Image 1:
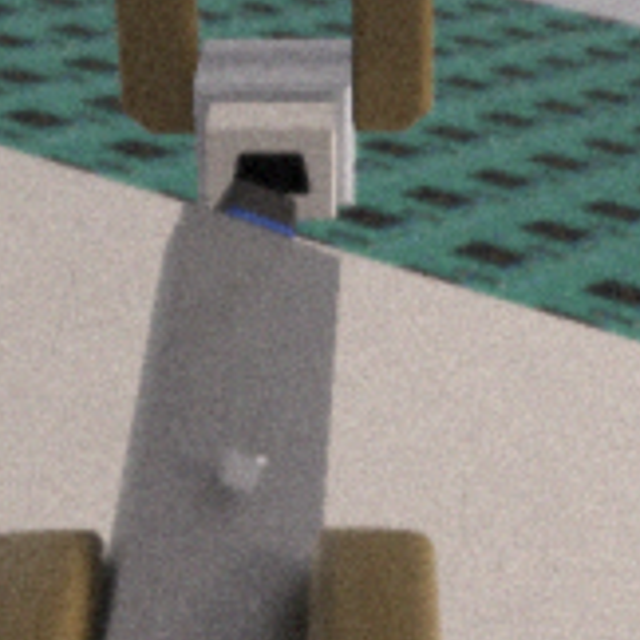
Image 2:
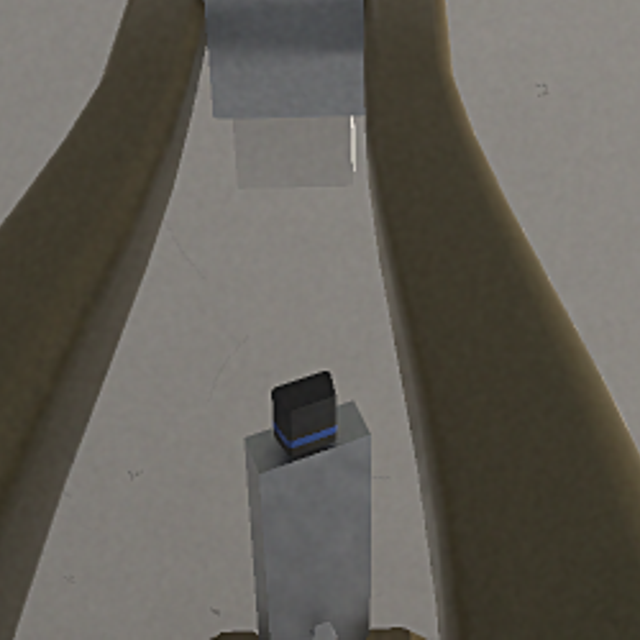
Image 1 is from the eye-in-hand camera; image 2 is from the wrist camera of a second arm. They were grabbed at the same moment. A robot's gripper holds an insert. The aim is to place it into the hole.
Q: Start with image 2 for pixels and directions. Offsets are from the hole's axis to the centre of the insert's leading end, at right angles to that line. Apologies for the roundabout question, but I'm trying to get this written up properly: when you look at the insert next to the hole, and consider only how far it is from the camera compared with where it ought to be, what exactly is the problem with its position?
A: It's too close to the camera

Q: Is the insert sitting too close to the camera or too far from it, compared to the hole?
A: Too close

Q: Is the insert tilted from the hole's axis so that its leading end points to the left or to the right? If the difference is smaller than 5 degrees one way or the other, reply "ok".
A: ok

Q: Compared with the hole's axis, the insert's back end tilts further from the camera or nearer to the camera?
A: Further

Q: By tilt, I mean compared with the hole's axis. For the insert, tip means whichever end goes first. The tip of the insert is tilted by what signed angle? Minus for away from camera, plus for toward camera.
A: +12°

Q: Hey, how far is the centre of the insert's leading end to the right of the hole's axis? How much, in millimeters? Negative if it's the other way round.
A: -0.4

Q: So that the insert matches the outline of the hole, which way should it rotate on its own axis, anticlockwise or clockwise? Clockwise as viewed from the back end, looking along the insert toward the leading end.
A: Anticlockwise

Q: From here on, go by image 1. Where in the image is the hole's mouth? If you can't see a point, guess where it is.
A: (270, 174)

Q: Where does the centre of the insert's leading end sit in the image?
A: (258, 207)

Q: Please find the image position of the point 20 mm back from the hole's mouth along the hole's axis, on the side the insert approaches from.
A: (261, 254)

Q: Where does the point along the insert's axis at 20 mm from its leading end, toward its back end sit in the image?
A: (239, 360)

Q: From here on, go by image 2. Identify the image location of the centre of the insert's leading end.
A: (306, 391)

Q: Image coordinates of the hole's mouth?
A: (297, 165)

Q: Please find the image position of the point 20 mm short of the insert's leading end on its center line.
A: (310, 519)

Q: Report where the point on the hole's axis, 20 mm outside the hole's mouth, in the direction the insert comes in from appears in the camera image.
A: (307, 343)

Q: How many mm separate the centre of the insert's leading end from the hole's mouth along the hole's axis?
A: 22.2 mm

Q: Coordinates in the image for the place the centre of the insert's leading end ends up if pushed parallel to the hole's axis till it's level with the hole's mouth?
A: (295, 190)

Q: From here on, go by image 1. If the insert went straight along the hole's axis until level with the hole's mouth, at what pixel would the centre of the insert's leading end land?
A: (269, 121)

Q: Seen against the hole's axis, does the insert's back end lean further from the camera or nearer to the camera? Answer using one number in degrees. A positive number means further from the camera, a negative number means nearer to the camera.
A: 12

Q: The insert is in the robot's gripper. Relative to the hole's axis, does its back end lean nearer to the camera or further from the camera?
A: Further
